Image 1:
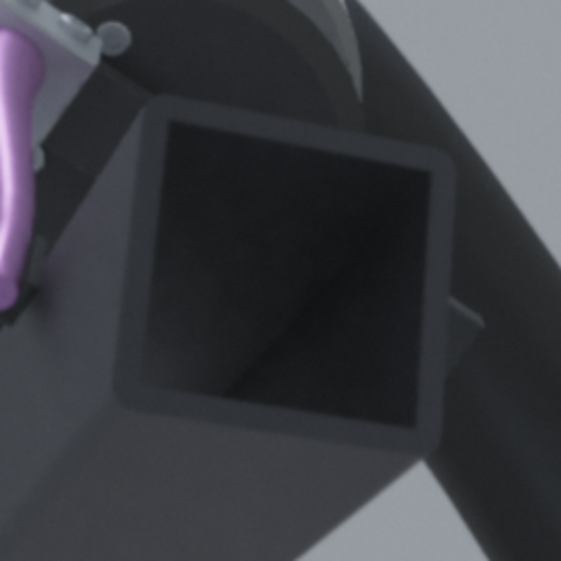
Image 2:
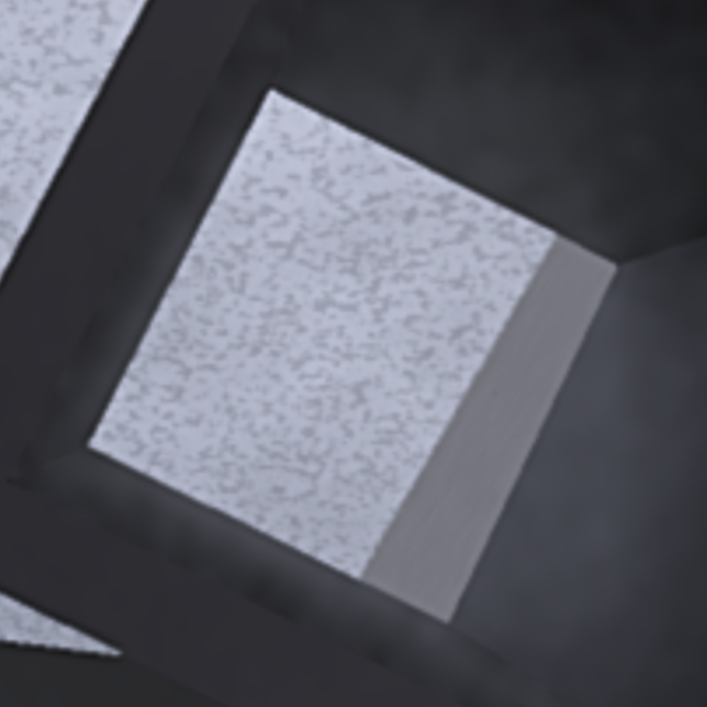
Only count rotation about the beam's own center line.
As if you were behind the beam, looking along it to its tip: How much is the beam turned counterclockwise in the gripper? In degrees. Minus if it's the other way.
-22

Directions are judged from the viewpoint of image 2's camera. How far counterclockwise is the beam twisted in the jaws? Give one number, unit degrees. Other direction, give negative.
-22

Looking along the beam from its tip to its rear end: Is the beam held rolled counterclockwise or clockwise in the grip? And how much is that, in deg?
22° counterclockwise

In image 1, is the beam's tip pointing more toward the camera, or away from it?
Toward

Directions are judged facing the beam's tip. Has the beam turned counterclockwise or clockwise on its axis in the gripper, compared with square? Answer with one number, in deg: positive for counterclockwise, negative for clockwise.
22
